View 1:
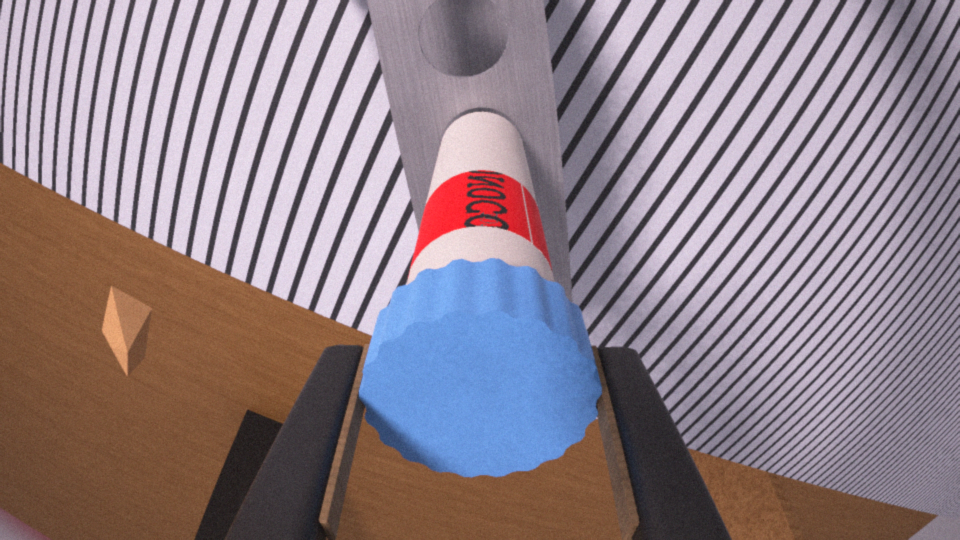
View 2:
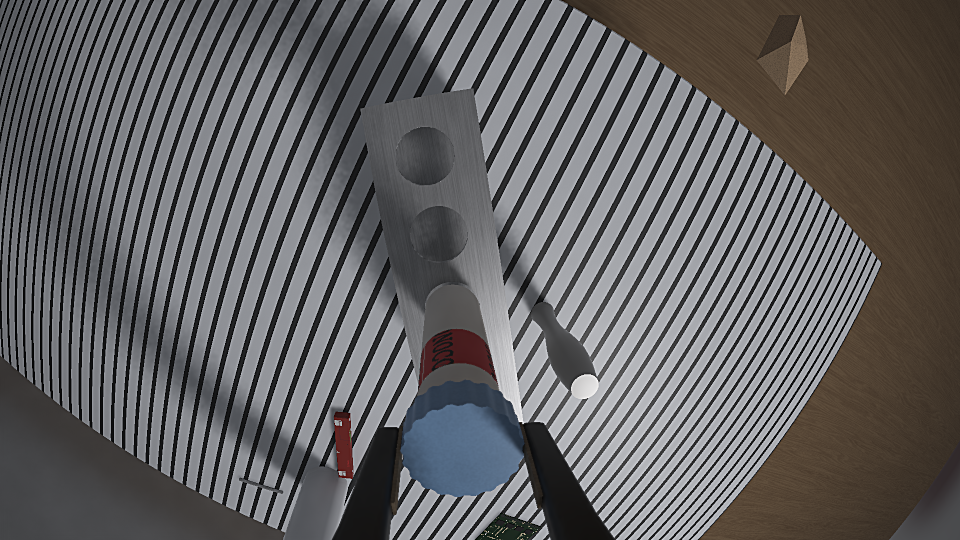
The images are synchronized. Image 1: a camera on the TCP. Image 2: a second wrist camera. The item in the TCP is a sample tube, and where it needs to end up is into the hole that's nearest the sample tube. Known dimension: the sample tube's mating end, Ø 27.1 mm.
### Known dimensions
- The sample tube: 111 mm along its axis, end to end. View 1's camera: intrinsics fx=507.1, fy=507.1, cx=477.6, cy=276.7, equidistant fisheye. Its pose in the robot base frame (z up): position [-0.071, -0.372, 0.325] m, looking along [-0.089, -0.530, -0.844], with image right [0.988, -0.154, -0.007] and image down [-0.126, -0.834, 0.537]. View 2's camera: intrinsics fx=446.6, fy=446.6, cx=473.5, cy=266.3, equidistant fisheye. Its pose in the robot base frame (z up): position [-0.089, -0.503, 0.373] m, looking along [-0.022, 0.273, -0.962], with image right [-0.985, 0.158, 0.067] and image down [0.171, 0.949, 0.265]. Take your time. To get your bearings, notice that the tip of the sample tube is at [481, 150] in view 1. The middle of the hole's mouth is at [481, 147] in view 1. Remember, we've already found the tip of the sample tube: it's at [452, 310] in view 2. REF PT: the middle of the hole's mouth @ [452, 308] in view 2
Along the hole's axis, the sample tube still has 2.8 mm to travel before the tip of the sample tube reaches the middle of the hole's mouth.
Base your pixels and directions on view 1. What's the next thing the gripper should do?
It's lined up and straight, so push it straight in.
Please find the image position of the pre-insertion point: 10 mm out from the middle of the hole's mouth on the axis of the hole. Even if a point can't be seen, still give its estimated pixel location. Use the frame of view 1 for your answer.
[481, 157]
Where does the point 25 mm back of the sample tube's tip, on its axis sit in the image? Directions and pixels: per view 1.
[481, 178]
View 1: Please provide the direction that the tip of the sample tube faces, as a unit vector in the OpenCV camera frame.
[0.01, -0.54, 0.84]
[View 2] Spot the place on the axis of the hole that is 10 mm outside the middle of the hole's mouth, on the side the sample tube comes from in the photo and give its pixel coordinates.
[452, 315]
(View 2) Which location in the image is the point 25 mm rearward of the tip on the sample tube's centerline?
[453, 330]
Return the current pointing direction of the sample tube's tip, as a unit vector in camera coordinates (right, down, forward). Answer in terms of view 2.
[-0.07, -0.27, 0.96]
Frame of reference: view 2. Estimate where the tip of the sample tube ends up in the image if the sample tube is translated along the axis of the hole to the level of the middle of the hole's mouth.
[452, 308]
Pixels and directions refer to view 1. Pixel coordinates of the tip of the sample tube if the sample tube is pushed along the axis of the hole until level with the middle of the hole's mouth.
[481, 148]
